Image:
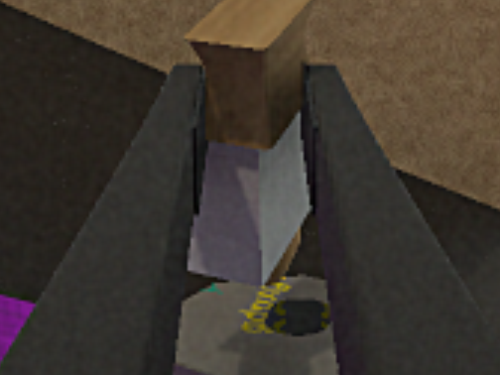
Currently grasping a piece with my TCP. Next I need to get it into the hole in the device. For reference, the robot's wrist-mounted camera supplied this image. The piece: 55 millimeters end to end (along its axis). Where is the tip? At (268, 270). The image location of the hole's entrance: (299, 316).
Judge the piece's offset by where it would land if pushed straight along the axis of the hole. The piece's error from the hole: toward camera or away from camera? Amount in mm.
Away from camera, 2.2 mm.
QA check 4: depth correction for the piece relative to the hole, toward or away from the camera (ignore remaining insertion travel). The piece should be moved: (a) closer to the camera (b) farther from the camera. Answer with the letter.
a
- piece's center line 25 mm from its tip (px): (263, 164)
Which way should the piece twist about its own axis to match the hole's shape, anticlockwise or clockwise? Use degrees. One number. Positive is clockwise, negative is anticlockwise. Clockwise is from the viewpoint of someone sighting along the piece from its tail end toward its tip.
-12
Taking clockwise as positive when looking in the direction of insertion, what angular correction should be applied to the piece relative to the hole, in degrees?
-12°
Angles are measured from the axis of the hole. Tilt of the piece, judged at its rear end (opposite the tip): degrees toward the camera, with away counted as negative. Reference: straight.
16°
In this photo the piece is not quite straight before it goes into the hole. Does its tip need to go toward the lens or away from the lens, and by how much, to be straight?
Toward the lens, 16°
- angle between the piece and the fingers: 80 degrees
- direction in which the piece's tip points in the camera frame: [0.05, 0.92, 0.39]
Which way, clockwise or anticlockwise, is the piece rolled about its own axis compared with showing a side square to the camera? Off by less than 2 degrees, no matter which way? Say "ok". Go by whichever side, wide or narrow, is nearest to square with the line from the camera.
clockwise
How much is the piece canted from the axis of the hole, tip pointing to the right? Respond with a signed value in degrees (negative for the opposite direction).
+2
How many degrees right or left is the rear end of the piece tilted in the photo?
2° left.
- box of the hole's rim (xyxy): [264, 298, 332, 335]
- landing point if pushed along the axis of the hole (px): (268, 311)
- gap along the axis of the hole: 8.9 mm
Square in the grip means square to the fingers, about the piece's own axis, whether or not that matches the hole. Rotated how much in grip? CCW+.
-22°
